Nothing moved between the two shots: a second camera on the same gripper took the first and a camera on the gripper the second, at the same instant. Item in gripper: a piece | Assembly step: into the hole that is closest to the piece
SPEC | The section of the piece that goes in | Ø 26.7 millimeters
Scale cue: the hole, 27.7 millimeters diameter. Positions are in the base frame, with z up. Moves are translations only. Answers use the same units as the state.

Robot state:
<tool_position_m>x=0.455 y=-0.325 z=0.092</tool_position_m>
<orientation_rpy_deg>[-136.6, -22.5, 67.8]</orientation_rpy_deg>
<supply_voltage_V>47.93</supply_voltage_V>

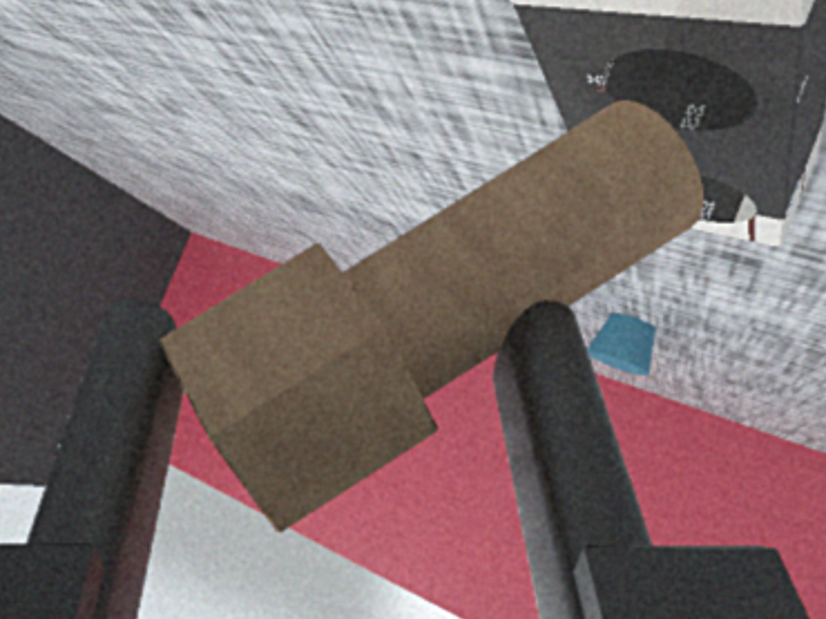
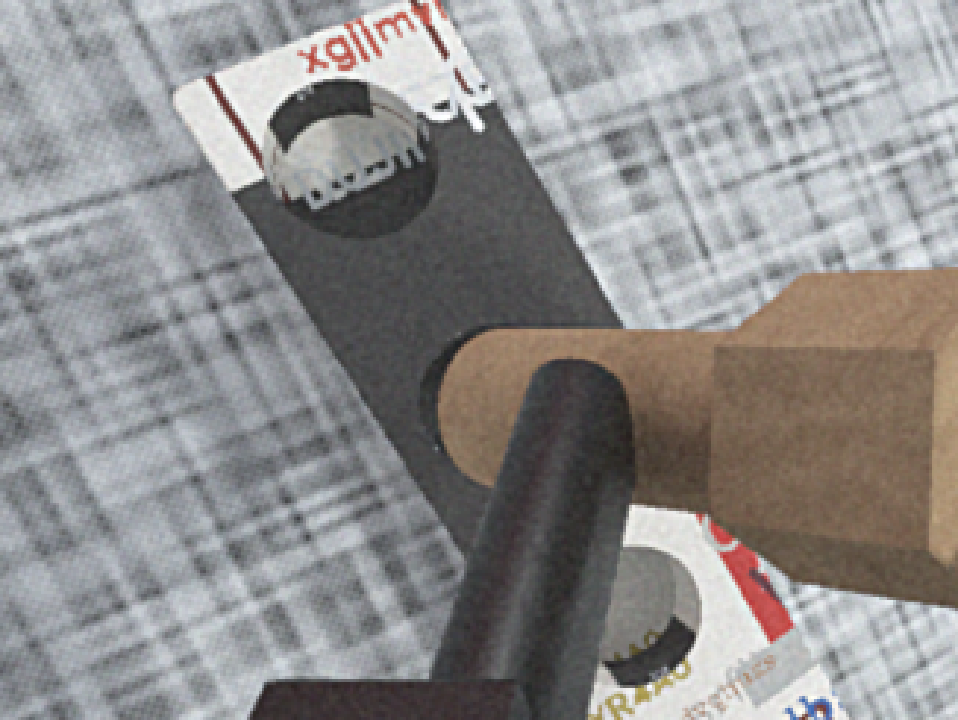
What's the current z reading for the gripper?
0.092
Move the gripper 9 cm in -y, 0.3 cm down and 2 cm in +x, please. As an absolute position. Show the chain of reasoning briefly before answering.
Now at x=0.455 y=-0.325 z=0.092
Move by x=0.020 y=-0.090 z=-0.003
x: 0.455 + 0.020 = 0.475
y: -0.325 - 0.090 = -0.415
z: 0.092 - 0.003 = 0.089
Answer: x=0.475 y=-0.415 z=0.089
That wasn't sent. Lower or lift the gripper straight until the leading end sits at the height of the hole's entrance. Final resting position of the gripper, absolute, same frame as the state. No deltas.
x=0.455 y=-0.325 z=0.076
